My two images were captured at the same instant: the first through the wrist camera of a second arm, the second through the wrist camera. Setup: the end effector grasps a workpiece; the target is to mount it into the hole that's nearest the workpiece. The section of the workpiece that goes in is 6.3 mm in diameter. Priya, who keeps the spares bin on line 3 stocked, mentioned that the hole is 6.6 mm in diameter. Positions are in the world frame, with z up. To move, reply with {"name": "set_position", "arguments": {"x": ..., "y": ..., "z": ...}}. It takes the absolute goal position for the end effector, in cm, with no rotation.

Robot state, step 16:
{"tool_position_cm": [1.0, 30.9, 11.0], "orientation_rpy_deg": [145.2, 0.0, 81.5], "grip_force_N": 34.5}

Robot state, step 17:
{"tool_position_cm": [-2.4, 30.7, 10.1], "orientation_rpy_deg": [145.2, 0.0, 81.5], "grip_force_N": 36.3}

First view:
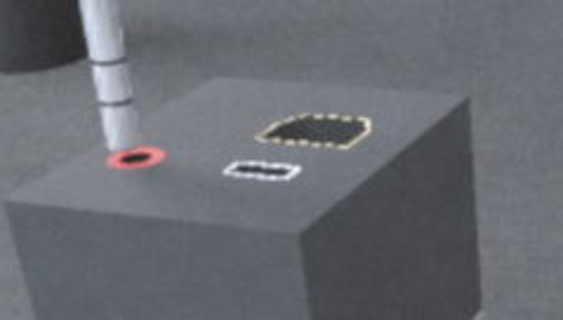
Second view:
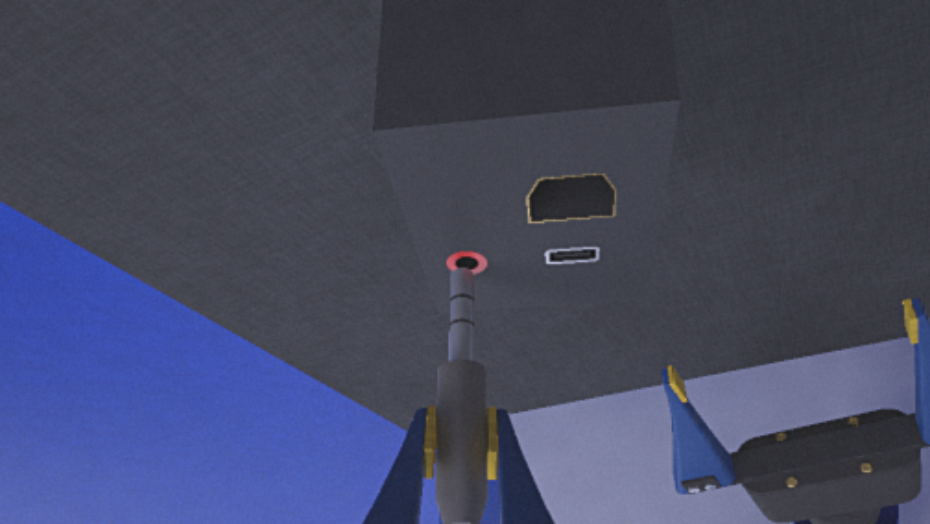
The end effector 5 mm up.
{"name": "set_position", "arguments": {"x": -2.4, "y": 30.7, "z": 10.6}}
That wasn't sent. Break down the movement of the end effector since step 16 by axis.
[-3.4, -0.2, -0.9]
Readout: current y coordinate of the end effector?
30.7
